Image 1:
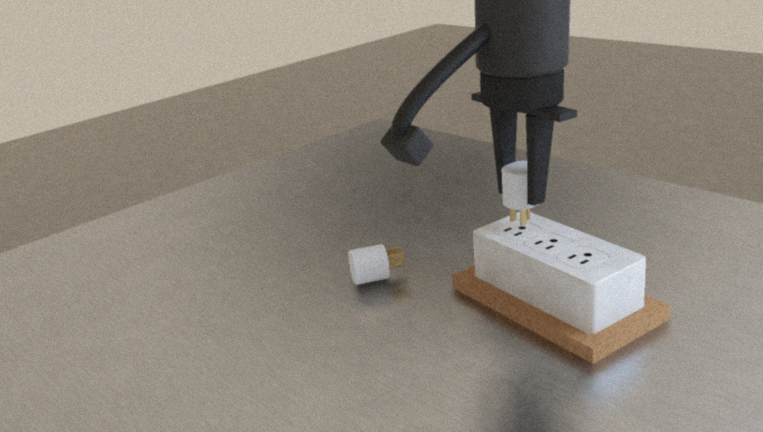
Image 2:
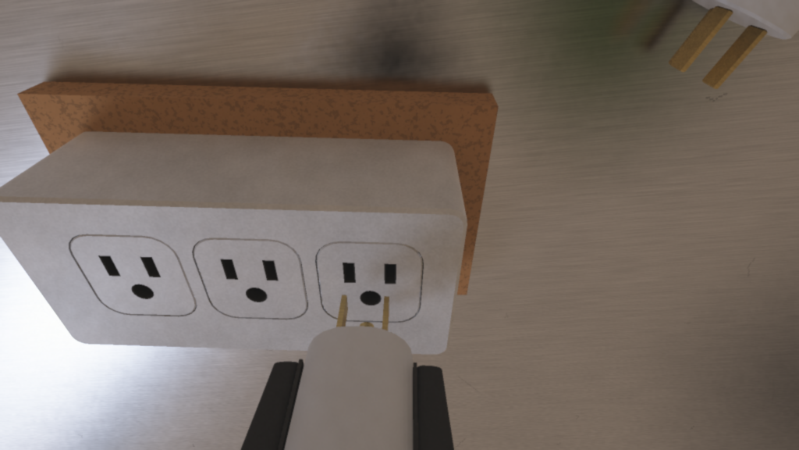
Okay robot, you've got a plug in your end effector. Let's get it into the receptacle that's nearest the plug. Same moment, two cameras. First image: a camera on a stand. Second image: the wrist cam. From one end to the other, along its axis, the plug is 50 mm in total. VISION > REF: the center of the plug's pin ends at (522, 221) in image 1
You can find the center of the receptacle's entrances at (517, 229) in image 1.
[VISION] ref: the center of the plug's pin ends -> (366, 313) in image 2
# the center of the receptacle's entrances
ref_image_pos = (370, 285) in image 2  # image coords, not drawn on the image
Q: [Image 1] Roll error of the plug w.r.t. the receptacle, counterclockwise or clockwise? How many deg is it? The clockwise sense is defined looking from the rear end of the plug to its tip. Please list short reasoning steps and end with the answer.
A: Across its tip, its midline runs from (515, 224) to (529, 218)
Matched to the receptacle, that would run from (515, 224) to (529, 218)
So it's rolled about 0°
=> 0 deg

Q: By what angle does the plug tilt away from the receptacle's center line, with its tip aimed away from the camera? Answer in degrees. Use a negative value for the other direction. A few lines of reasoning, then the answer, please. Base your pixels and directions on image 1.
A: If it were straight, the plug would be seen about 65° from end-on
It's seen about 65° from end-on
Its rear end leans 65 - 65 = 0°
=> 0

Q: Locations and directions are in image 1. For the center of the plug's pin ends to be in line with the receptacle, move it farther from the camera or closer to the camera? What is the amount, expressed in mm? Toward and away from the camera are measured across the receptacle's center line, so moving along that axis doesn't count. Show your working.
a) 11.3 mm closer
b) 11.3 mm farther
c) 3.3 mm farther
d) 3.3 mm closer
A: Image 1: tip at (522, 221), receptacle at (517, 229)
Image 2: tip at (366, 313), receptacle at (370, 285)
Let g be the gap along the axis, d the offset away from image 1's camera, and s the offset to the right in image 1
s ≈ 4.8 mm
In image 1 it looks 7.2 mm out along the axis: 0.91 g + 0.43 d = 7.2
In image 2 it looks -0.3 mm across the axis (right is positive): 0.79 d - 0.61 s = -0.3
Solving: g = 6.3 mm, d = 3.3 mm
=> d

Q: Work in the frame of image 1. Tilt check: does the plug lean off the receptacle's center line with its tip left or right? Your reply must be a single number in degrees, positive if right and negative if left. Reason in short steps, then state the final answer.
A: Tip at (522, 221)
50 mm back along its center line: (521, 167)
If it were straight, that would be at (521, 167)
The difference has a component of 0.0 px right
At about 1.2 px/mm, that's 0.0 / 1.2 = 0.0 mm
Its rear end leans asin(0.0 / 50) = 0° that way
=> 0
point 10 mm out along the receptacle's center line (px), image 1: (516, 219)
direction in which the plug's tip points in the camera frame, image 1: [0.09, 0.91, 0.41]
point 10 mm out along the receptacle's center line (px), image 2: (367, 309)
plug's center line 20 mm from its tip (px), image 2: (360, 369)
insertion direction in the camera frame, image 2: [0.02, -0.60, 0.80]
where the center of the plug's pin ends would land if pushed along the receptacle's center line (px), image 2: (368, 298)
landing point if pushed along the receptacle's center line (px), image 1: (522, 228)

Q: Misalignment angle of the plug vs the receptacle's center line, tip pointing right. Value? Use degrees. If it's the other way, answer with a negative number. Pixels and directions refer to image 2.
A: 0
